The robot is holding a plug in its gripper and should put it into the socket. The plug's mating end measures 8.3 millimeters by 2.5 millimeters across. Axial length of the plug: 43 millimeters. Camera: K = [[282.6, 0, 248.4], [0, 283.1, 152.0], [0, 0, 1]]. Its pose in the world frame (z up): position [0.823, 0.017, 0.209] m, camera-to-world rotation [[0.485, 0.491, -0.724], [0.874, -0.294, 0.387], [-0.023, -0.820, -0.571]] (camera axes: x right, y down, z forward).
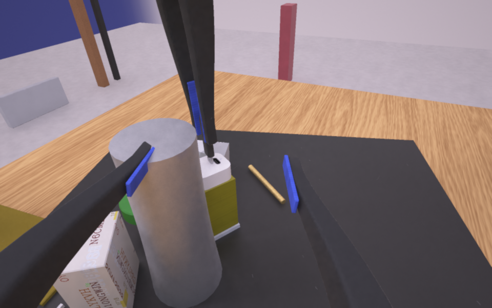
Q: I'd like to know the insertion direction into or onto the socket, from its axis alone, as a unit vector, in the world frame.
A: [0.00, 0.00, -1.00]
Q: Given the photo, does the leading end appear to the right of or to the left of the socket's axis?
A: Left
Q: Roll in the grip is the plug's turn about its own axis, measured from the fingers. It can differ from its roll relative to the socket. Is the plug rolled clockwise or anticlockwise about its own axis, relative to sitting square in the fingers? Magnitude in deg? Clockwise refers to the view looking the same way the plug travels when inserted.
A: Hard to tell from this view: somewhere between 40° clockwise and 0°. I'd look again from closer, or from another side.
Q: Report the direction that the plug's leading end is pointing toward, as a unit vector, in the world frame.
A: [0.05, 0.00, -1.00]
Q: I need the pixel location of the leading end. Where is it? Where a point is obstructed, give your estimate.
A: (210, 161)
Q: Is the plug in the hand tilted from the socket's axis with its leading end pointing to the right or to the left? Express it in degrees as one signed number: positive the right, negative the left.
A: +1
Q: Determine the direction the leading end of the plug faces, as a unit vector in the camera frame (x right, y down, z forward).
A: [0.05, 0.84, 0.54]
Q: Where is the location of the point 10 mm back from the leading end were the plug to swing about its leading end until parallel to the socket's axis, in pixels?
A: (209, 151)
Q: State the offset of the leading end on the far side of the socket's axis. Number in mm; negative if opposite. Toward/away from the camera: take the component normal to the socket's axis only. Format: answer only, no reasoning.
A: -2.1
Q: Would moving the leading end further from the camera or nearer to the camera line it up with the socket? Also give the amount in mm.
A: 2.1 mm further
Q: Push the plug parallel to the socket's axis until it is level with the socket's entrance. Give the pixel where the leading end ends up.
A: (210, 163)
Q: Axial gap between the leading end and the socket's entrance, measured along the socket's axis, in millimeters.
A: 1.5 mm
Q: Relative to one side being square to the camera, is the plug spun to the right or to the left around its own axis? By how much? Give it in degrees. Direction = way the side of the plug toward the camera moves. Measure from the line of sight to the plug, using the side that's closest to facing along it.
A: Unclear from this view: somewhere between 4° left and 35° right. I'd look again from closer, or from another side.
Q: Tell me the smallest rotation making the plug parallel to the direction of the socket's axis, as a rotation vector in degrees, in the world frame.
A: [0, 3, 0]
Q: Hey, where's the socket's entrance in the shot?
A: (216, 160)
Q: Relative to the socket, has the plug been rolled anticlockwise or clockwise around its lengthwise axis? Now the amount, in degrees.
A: Hard to tell from this view: somewhere between 34° clockwise and 5° anticlockwise. I'd look again from closer, or from another side.
